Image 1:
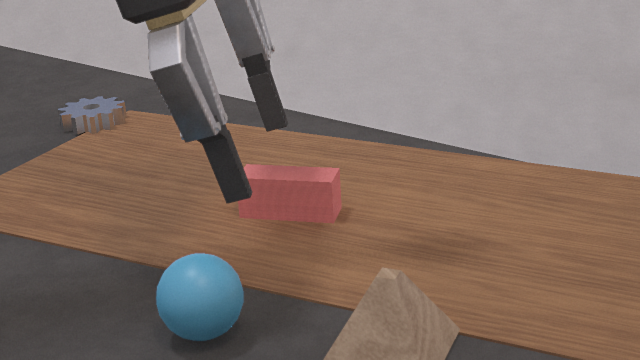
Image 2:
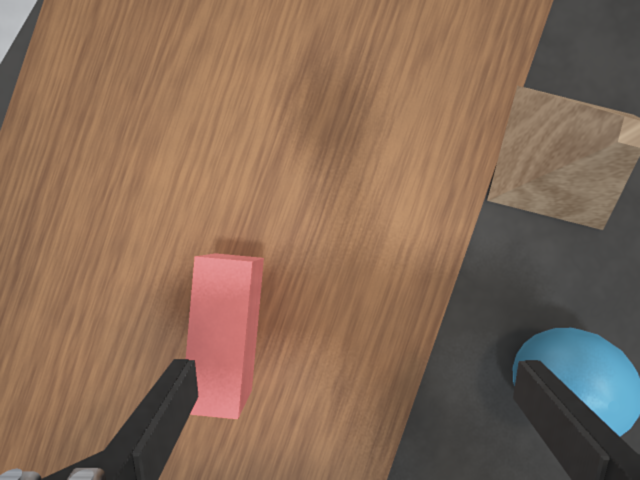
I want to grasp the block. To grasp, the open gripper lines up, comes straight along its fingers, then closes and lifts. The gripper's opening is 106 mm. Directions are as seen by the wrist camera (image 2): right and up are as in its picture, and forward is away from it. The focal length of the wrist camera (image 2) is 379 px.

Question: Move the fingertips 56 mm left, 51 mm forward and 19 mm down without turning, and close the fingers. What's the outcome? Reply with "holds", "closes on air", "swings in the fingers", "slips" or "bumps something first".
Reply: holds
